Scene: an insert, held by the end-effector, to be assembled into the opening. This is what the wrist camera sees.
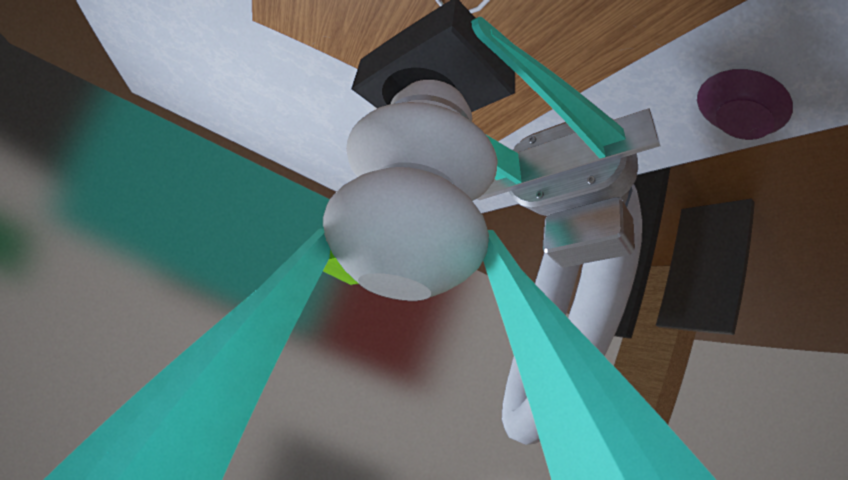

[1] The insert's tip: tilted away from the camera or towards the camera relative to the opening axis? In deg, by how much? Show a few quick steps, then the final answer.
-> Tip at [433, 103]
50 mm back along its center line: [407, 226]
If it were straight, that would be at [415, 228]
The difference has a component of 0.3 px towards the camera
At about 1.49 px/mm, that's 0.3 / 1.49 = 0.2 mm
Its tail end leans asin(0.2 / 50) = 0° that way
So: 0°

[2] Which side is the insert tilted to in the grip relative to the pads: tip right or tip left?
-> Right

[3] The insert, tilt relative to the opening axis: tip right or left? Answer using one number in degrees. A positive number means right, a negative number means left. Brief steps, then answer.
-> Tip at [433, 103]
50 mm back along its center line: [407, 226]
If it were straight, that would be at [415, 228]
The difference has a component of 8.2 px left
At about 3.4 px/mm, that's 8.2 / 3.4 = 2.4 mm
Its tail end leans asin(2.4 / 50) = 3° that way, so its tip points right
So: 3

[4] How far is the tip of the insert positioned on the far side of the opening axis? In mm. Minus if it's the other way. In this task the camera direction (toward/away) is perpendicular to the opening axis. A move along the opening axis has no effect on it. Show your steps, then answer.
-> Tip at [433, 103], opening at [420, 96]
Gap along the axis ≈ 10.7 mm
Pushed straight in, it lands at [436, 82]
Its miss has a component of 15.5 px towards the camera
Scale that way ≈ 1.82 px/mm
Offset = 15.5 / 1.82 = 8.5 mm
So: -8.5

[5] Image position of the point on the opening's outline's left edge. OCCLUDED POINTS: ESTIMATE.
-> [381, 90]

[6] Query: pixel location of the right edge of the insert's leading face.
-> [465, 109]

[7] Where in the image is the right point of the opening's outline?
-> [458, 102]

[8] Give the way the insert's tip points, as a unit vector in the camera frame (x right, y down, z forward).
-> [0.17, -0.89, 0.42]

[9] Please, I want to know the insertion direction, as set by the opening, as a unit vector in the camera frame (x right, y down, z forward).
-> [0.12, -0.90, 0.42]

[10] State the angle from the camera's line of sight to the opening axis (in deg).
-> 46°

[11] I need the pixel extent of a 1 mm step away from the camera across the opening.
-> 1.8
